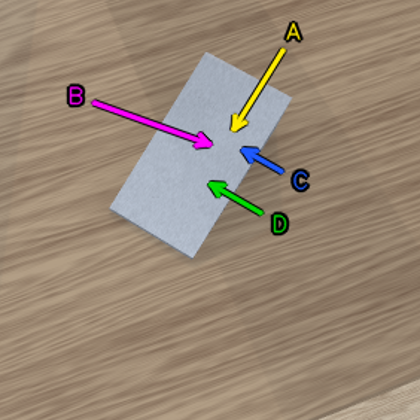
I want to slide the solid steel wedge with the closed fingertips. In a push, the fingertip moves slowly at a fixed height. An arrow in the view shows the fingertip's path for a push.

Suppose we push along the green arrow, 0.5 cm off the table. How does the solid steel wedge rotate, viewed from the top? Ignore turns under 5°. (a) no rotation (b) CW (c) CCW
b

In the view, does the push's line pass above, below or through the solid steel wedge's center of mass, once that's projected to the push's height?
Below it

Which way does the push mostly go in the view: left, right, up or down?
left

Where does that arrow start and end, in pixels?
From (261, 213) to (211, 184)
